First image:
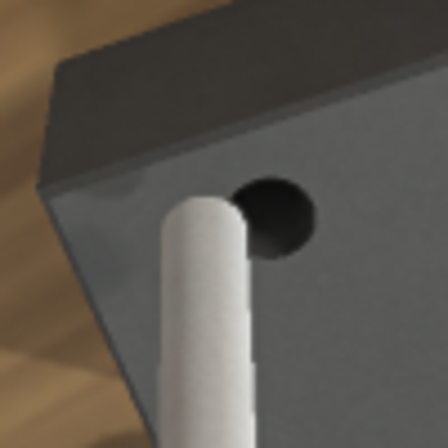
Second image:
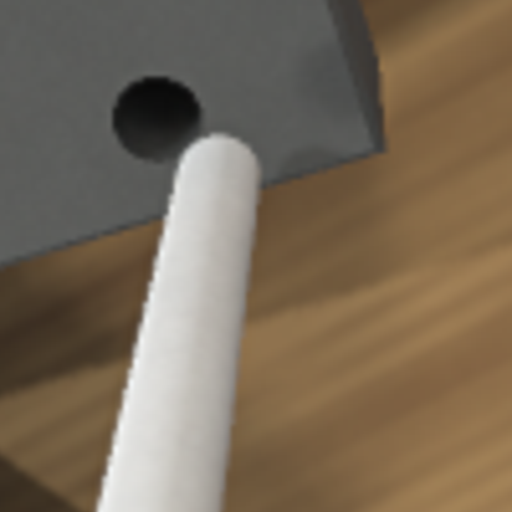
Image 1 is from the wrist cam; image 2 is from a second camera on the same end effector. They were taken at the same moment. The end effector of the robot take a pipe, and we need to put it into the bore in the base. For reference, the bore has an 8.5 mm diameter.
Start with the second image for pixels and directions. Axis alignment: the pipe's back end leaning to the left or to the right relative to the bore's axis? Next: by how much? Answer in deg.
1° left
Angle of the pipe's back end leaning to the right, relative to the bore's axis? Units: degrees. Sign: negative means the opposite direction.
-1
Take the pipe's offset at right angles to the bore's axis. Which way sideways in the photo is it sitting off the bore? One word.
right
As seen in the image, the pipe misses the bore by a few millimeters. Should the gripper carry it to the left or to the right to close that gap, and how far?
To the left, 6.3 mm
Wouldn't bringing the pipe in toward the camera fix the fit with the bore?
Yes
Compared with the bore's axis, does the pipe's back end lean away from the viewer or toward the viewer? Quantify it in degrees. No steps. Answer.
5° toward
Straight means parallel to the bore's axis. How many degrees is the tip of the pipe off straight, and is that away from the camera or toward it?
5°, away from the camera
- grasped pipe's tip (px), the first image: [203, 232]
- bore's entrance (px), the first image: [270, 218]
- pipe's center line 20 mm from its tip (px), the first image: [206, 365]
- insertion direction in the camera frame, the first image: [0.00, -0.48, 0.88]
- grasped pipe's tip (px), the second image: [219, 176]
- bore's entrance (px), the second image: [157, 119]
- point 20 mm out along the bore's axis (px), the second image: [145, 192]
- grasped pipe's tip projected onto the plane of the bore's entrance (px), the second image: [221, 148]
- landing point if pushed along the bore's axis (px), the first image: [204, 193]
